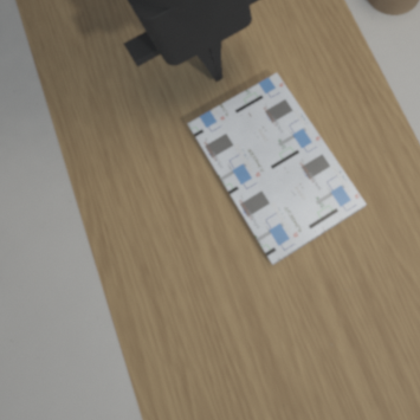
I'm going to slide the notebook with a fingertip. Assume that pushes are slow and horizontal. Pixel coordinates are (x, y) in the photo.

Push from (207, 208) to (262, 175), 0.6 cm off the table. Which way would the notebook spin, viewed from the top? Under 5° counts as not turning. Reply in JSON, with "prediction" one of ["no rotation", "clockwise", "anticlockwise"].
{"prediction": "no rotation"}
